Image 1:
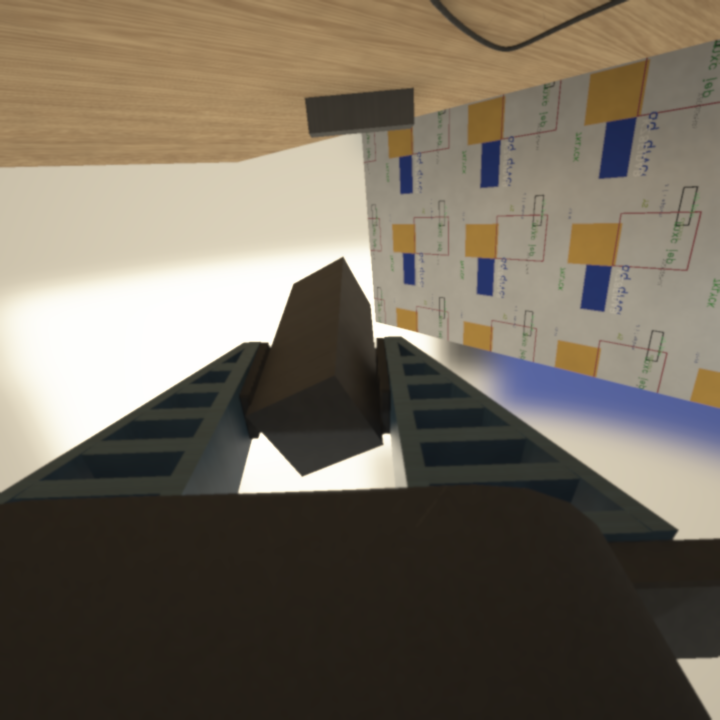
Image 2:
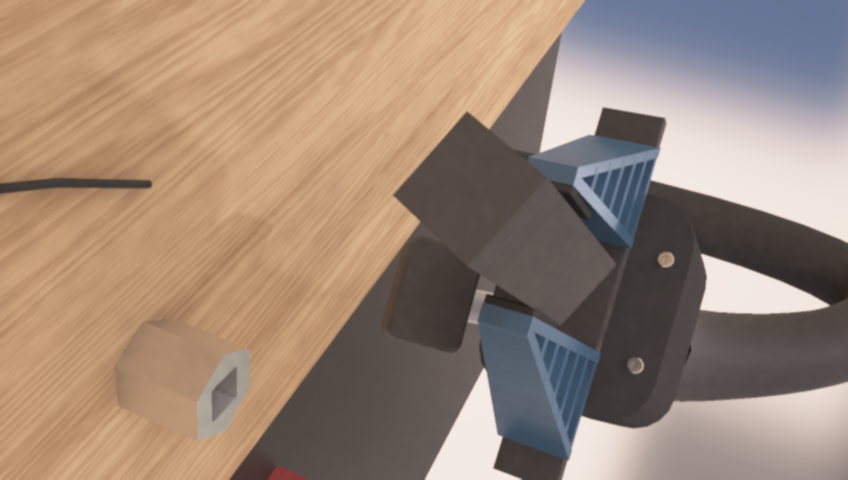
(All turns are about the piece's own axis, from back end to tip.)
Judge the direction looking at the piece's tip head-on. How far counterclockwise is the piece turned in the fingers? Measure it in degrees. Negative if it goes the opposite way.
-26
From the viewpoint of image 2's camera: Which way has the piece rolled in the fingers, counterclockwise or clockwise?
clockwise
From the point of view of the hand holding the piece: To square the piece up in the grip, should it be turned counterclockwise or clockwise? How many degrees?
26° clockwise
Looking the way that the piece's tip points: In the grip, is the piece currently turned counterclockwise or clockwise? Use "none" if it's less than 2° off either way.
counterclockwise
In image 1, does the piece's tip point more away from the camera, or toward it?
away
